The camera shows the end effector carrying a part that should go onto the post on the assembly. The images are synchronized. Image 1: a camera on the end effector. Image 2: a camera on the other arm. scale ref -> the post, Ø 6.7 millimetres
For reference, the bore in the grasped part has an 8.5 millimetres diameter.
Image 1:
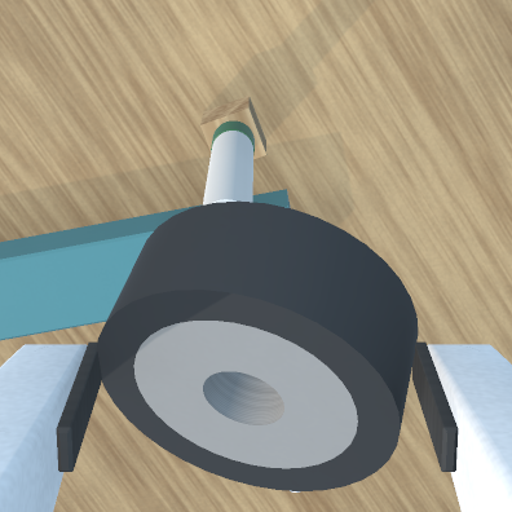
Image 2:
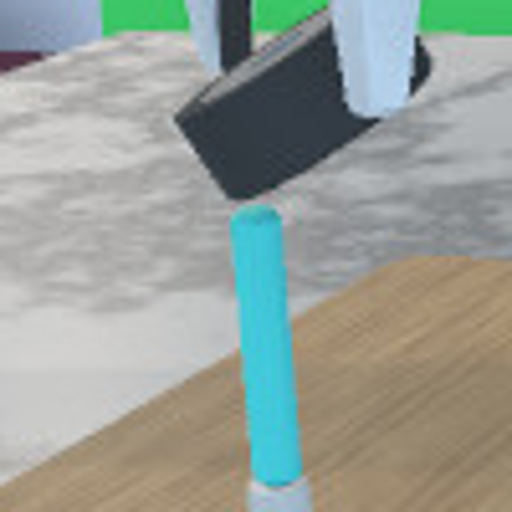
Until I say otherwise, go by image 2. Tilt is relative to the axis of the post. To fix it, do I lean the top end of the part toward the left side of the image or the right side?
Right side
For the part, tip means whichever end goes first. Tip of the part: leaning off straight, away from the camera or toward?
Toward
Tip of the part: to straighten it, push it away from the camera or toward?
Away
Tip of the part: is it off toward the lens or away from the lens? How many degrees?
Toward the lens, 4°
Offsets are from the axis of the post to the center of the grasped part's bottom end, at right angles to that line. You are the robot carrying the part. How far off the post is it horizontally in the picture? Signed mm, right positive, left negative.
+10.8 mm
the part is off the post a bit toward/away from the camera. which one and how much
toward, 2.5 mm
